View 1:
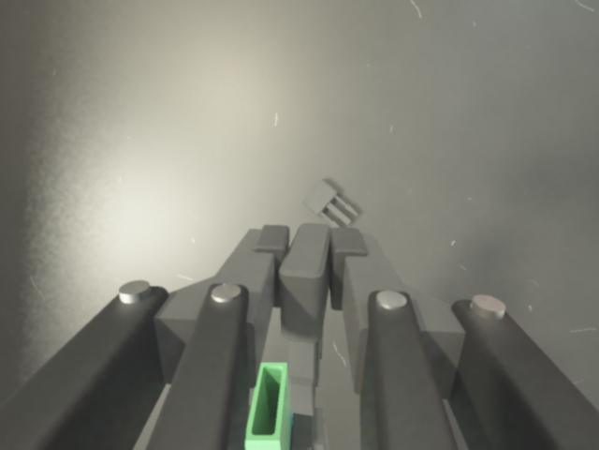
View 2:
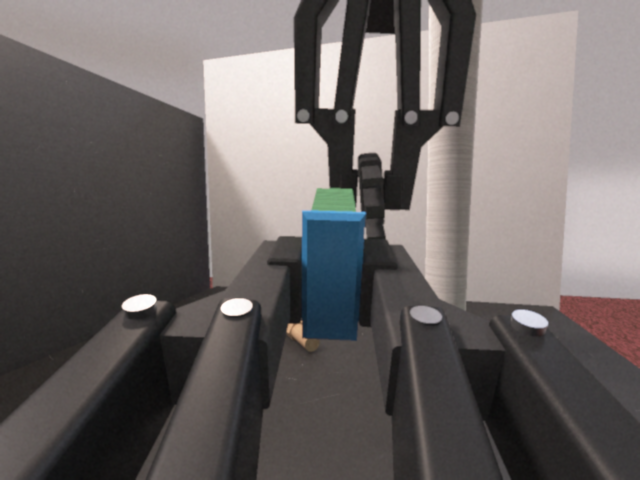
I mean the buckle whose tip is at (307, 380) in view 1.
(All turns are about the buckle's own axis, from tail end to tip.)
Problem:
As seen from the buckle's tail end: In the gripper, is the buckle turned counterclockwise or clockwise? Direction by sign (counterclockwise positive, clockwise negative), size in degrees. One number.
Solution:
-7

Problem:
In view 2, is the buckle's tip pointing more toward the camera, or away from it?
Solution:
Toward
